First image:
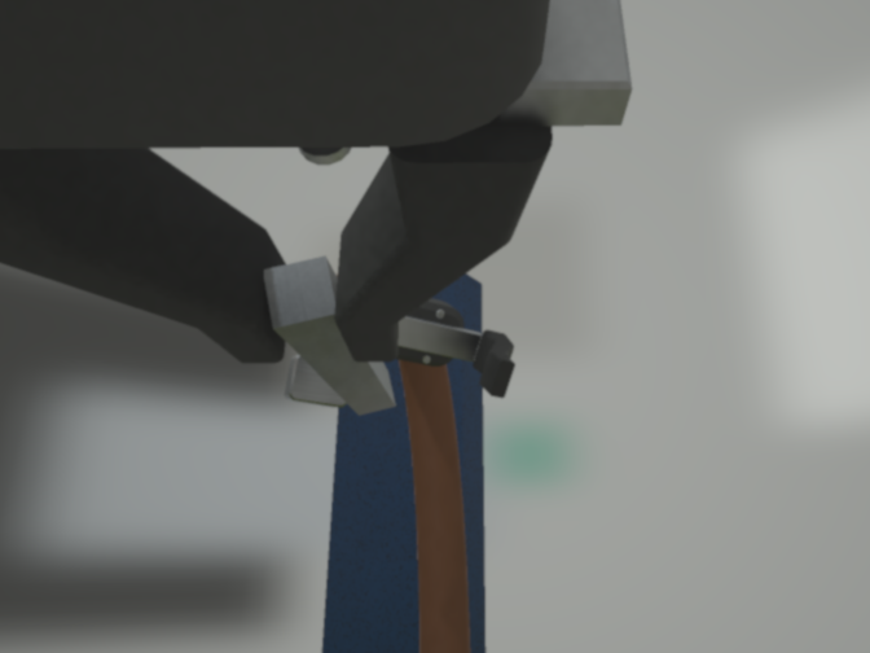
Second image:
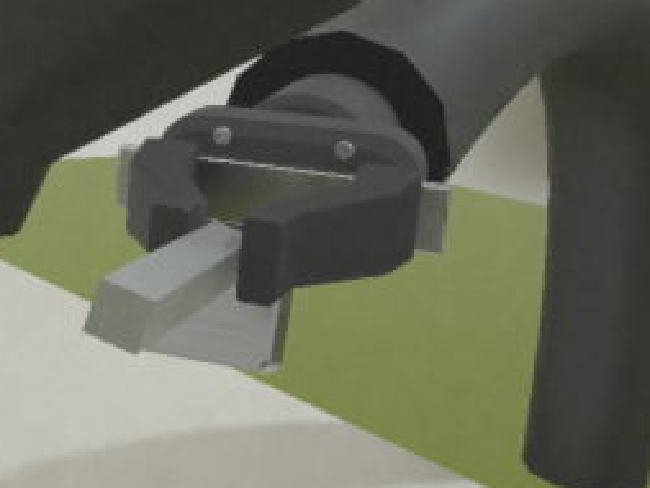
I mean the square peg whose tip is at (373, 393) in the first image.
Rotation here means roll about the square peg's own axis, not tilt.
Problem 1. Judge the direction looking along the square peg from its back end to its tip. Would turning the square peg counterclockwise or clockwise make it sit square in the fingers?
Clockwise
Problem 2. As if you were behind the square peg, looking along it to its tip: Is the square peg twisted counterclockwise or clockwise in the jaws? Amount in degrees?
14° counterclockwise
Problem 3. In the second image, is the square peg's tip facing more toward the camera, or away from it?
Toward
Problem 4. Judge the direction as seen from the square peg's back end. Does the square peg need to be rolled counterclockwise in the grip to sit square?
No
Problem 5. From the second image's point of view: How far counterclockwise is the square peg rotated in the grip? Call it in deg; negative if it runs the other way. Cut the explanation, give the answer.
-14
